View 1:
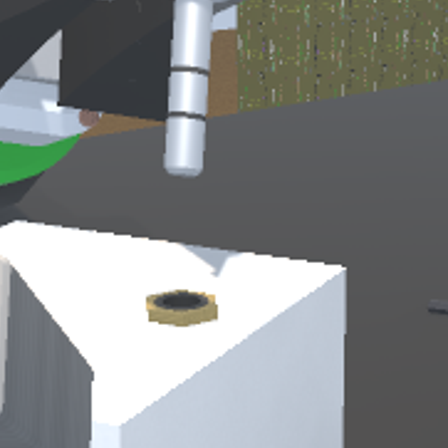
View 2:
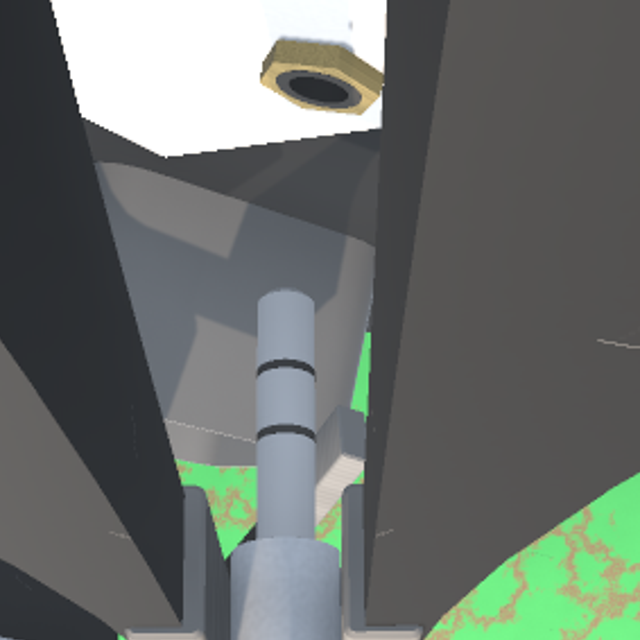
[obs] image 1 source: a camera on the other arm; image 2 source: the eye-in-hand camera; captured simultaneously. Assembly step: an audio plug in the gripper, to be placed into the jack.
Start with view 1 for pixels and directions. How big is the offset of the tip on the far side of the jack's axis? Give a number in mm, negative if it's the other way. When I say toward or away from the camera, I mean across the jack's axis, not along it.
-0.6
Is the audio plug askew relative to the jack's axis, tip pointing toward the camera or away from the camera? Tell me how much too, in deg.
toward, 19 degrees
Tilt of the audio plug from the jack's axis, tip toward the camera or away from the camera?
toward
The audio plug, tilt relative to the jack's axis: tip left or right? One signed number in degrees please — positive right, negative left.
-6
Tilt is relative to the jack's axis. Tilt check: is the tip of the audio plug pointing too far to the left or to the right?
left
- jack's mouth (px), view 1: (181, 301)
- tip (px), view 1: (182, 175)
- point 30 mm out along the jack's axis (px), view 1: (175, 129)
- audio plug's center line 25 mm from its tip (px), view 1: (192, 24)
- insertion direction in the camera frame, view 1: [-0.03, 0.91, 0.41]
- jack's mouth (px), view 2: (318, 89)
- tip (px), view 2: (286, 297)
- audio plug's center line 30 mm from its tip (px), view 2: (286, 554)
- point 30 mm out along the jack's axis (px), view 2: (266, 361)
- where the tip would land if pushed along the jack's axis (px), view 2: (325, 93)
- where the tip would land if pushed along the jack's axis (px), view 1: (187, 302)
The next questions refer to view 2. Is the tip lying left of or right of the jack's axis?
right
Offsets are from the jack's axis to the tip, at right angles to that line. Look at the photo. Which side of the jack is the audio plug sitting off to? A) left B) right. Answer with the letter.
B
